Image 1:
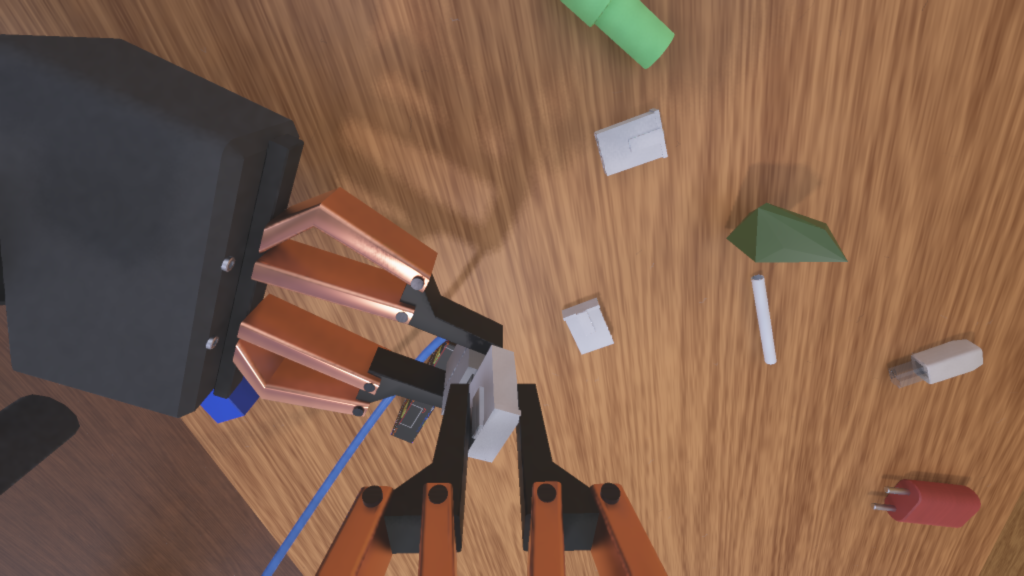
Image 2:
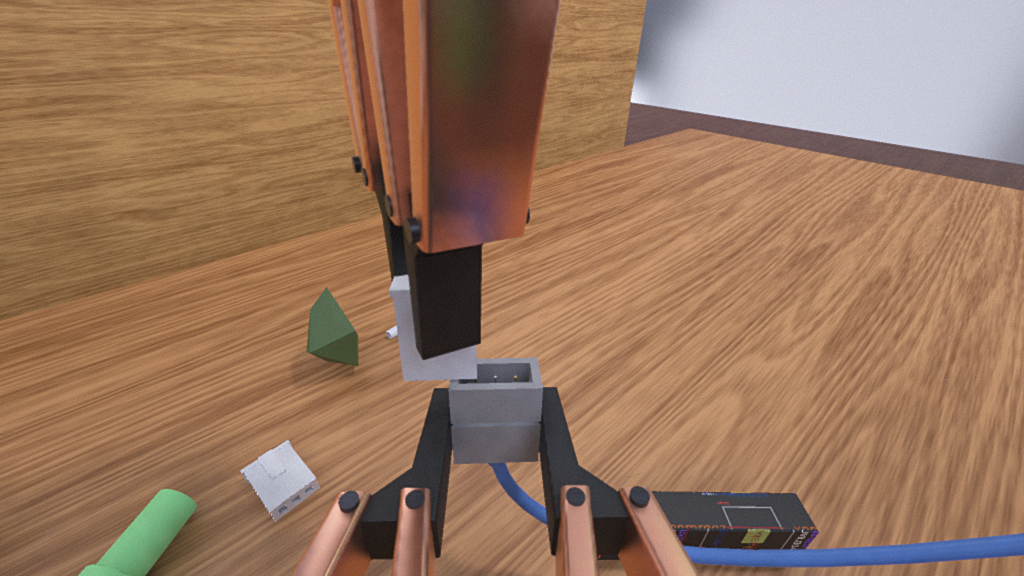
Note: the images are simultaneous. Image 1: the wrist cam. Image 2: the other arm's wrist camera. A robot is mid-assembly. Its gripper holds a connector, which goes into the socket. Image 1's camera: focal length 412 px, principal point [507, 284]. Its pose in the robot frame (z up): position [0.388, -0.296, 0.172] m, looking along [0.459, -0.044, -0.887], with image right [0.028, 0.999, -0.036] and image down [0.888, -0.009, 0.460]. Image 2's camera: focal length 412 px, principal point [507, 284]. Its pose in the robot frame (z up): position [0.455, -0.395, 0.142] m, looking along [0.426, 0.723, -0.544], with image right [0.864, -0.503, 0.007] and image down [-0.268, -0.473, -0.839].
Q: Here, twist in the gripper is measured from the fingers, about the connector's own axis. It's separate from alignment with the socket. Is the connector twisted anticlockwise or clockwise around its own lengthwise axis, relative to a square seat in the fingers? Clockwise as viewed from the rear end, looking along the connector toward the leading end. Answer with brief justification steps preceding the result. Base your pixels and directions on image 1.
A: Across its leading end, its midline runs from [480, 365] to [501, 372]
Square in the fingers, that would run from [479, 369] to [502, 368]
So it's rolled about 23° clockwise
Answer: Clockwise
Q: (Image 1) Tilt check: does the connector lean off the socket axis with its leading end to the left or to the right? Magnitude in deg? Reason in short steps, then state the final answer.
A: Leading end at [490, 368]
20 mm back along its center line: [492, 411]
If it were straight, that would be at [492, 411]
The difference has a component of 0.3 px to the right
At about 3.12 px/mm, that's 0.3 / 3.12 = 0.1 mm
Its rear end leans asin(0.1 / 20) = 0° that way
Answer: 0 deg
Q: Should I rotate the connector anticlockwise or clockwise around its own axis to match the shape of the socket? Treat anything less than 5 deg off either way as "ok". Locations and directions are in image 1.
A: ok
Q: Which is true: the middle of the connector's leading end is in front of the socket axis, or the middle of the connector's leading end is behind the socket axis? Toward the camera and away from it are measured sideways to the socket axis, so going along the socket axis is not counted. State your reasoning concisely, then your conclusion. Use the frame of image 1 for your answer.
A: Image 1: leading end at [490, 368], socket at [471, 396]
Image 2: leading end at [441, 371], socket at [495, 372]
Let g be the gap along the axis, d the offset away from image 1's camera, and s the offset to the right in image 1
s ≈ 7.1 mm
In image 1 it looks -9.8 mm out along the axis: 0.71 g + 0.7 d - 0.02 s = -9.8
In image 2 it looks -16.1 mm across the axis (right is positive): 0.91 d - 0.42 s = -16.1
Solving: g = 0.6 mm, d = -14.4 mm
Answer: In front
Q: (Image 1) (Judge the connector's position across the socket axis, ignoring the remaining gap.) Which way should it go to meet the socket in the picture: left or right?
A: Left
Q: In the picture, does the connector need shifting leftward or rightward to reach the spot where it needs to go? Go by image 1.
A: It needs shifting leftward.
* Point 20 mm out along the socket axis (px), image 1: [470, 440]
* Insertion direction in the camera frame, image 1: [-0.05, -0.51, 0.86]
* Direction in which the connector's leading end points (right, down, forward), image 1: [-0.06, -0.51, 0.86]
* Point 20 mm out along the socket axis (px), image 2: [495, 315]
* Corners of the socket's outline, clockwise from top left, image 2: [460, 364], [530, 362], [532, 382], [458, 383]
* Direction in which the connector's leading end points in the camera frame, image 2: [-0.01, 0.89, 0.45]
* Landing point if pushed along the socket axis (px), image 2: [441, 372]
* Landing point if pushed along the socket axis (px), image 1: [490, 367]
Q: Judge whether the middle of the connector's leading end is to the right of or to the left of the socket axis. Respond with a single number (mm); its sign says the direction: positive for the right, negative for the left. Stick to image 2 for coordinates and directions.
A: -16.0
